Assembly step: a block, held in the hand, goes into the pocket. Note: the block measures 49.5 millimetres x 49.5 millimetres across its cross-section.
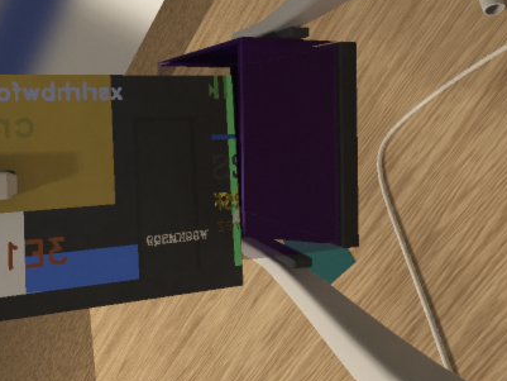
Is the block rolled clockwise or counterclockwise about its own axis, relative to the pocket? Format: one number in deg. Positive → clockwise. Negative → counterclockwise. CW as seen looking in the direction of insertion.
-3
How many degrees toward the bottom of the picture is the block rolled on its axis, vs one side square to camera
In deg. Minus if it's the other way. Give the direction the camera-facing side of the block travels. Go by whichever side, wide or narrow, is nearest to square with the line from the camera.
5
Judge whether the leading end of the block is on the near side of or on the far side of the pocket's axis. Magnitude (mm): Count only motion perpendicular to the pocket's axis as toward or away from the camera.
near side, 0.7 mm
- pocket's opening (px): [191, 142]
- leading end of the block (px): [192, 172]
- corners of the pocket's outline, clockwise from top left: [158, 66], [237, 43], [239, 252], [159, 211]
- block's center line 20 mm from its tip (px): [127, 177]
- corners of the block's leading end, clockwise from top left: [157, 98], [232, 78], [243, 282], [164, 241]
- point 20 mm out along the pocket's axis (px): [127, 144]
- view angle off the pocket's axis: 64°
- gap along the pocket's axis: 0.6 mm
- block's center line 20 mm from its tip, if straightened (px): [127, 176]
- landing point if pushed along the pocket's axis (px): [194, 172]
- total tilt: 1°
